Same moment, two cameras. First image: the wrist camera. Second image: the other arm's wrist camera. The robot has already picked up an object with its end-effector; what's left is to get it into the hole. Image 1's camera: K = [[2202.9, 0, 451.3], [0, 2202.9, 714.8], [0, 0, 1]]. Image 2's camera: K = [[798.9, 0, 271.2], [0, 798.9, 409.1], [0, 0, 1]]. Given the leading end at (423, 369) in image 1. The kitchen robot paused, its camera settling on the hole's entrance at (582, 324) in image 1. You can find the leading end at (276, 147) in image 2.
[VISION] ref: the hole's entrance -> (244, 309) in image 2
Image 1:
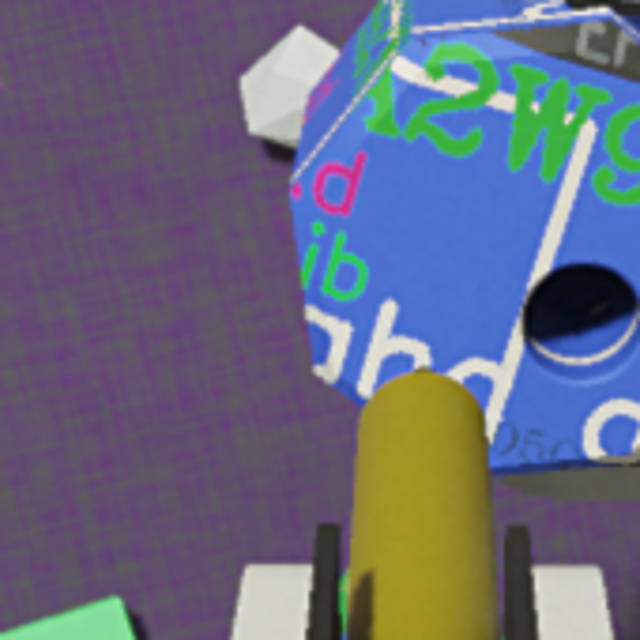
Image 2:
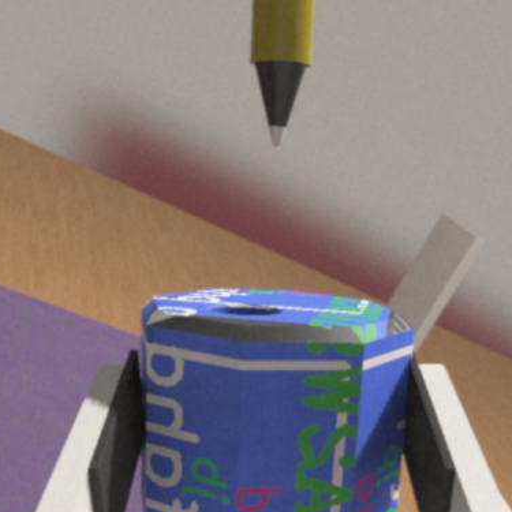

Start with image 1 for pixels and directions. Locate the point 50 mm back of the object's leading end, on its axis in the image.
(422, 622)

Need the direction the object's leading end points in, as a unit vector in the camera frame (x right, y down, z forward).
[-0.01, -0.51, 0.86]

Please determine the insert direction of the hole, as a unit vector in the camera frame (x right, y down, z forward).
[-0.01, -0.51, 0.86]

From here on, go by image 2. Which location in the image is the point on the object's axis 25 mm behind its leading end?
(283, 3)

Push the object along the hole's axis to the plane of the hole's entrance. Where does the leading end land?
(269, 297)

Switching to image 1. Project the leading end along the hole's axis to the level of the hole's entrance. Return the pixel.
(423, 267)

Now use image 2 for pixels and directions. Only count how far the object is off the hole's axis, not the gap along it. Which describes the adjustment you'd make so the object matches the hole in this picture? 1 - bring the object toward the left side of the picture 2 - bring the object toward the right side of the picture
1

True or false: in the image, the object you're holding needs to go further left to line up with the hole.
True

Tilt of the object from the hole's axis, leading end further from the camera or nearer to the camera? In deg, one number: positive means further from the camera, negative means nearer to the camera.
0

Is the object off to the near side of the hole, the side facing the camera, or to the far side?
far
